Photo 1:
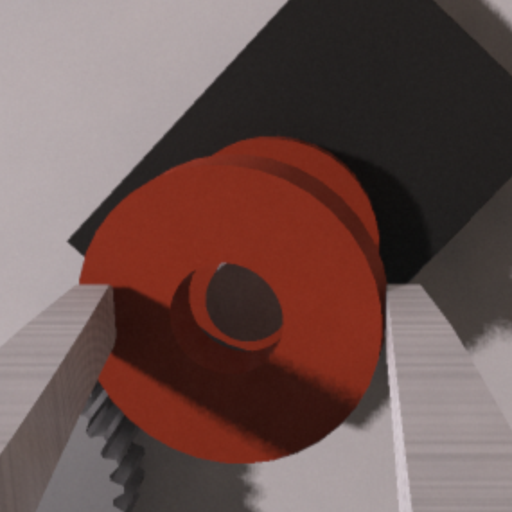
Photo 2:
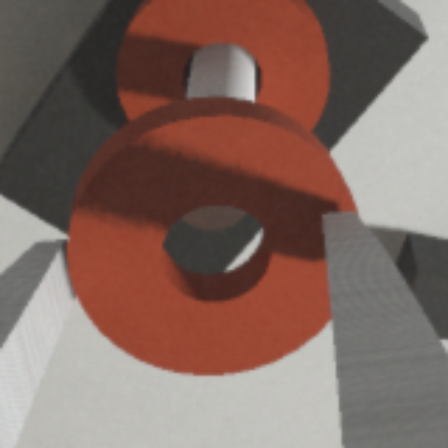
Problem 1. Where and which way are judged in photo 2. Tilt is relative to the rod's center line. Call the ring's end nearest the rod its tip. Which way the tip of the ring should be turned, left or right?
It should be turned to the right.
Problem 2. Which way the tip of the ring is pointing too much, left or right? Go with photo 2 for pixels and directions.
It points too much to the left.
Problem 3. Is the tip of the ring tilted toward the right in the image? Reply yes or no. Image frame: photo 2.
no
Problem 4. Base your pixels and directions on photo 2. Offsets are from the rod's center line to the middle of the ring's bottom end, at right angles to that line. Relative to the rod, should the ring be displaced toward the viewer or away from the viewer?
Toward the viewer
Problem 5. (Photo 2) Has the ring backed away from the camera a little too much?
Yes
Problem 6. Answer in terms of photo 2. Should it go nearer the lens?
Yes
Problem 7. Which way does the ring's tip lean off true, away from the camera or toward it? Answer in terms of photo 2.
Away
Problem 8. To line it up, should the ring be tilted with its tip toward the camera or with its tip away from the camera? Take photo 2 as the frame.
Tilt it 7° with its tip toward the camera.
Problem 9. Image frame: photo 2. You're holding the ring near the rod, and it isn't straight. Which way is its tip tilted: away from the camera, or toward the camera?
away
